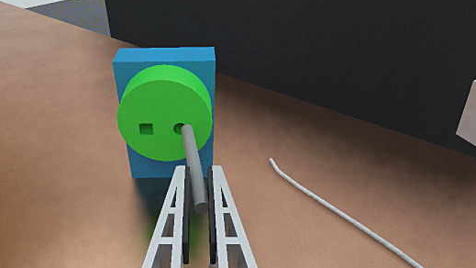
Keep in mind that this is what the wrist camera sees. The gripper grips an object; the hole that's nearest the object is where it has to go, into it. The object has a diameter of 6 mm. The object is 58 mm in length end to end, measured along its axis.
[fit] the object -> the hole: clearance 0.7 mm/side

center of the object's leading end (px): (187,129)
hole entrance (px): (180,129)
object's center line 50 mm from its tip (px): (199,194)
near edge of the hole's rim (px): (180,122)
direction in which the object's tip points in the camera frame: [-0.11, -0.61, 0.79]
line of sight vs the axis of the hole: 32 deg
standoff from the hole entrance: 0.5 mm
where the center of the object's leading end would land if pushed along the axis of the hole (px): (187,128)

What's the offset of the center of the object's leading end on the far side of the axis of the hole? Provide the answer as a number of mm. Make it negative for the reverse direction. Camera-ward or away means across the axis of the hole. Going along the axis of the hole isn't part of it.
-0.5

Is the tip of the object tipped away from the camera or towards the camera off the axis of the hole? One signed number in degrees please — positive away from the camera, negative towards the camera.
1

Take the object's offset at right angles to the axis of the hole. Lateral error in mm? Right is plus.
3.5 mm

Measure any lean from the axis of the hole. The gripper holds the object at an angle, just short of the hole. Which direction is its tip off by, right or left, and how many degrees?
Left, 7 degrees

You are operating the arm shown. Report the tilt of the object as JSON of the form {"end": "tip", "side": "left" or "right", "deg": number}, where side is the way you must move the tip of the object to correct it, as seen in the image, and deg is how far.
{"end": "tip", "side": "right", "deg": 7}
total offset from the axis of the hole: 3.5 mm
